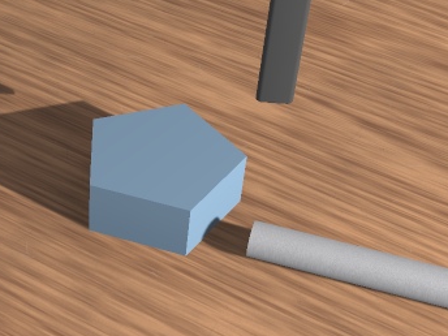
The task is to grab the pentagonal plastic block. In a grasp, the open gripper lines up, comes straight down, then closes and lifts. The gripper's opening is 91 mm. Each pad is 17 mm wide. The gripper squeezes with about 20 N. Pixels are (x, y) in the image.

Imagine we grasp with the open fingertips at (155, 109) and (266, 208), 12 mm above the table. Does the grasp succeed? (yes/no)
yes
